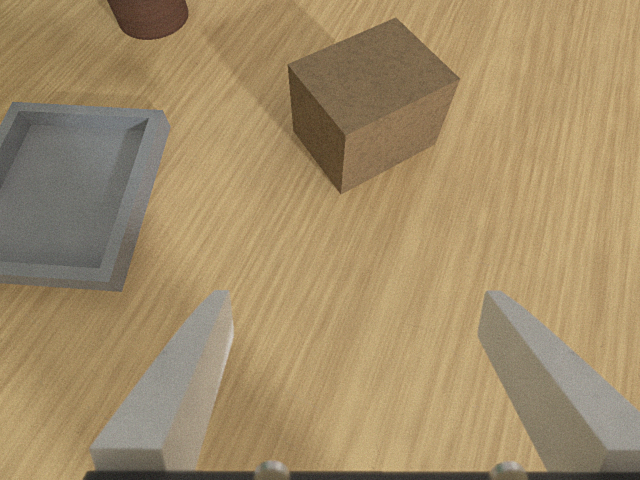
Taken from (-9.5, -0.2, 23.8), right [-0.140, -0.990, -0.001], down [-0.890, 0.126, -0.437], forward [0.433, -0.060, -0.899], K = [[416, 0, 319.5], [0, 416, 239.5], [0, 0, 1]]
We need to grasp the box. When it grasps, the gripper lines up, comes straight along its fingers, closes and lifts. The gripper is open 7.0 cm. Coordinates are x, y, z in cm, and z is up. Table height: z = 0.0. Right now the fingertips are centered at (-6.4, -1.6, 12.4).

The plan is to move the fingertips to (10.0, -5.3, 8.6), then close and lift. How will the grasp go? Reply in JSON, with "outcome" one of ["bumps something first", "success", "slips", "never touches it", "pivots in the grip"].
{"outcome": "never touches it"}
